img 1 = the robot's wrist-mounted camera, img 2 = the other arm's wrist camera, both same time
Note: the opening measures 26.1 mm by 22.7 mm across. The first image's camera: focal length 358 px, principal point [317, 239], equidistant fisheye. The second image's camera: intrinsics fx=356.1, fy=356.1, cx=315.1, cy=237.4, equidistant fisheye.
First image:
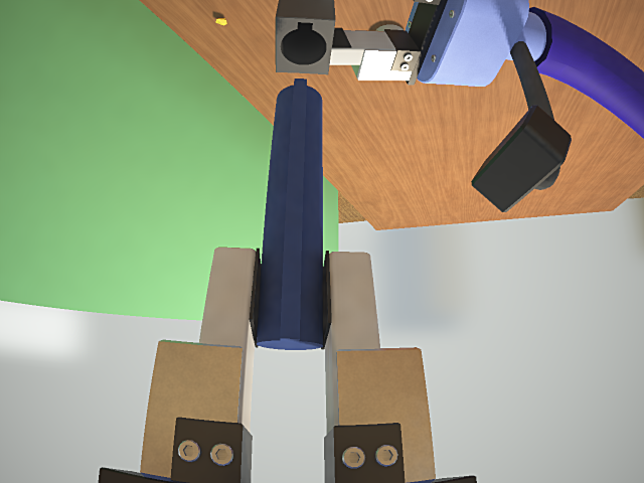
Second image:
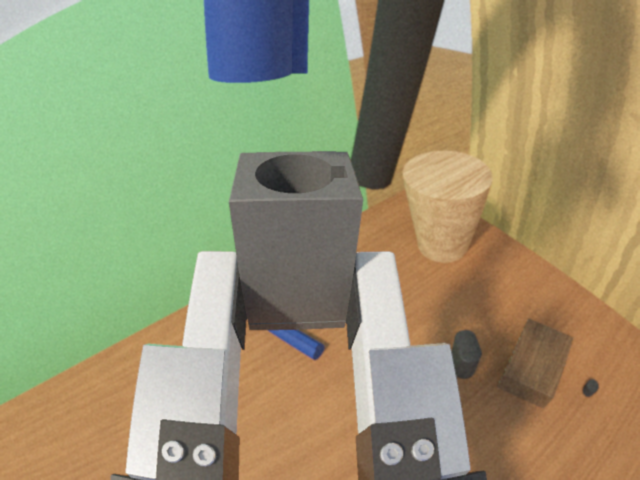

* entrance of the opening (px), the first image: [303, 47]
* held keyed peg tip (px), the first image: [299, 101]
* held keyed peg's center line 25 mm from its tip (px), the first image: [297, 142]
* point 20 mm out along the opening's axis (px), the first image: [302, 71]
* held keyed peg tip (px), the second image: [250, 72]
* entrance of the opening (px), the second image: [294, 172]
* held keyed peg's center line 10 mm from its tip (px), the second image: [249, 33]
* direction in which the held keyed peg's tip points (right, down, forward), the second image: [-0.03, 0.77, 0.64]
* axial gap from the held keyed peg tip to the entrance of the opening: 28.9 mm
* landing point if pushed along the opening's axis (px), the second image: [256, 172]
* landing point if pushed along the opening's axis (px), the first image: [301, 64]

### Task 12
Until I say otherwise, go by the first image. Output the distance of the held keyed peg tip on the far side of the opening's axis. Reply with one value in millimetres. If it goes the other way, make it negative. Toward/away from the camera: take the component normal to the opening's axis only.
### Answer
11.0

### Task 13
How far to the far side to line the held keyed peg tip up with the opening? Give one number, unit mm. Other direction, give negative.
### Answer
-11.0
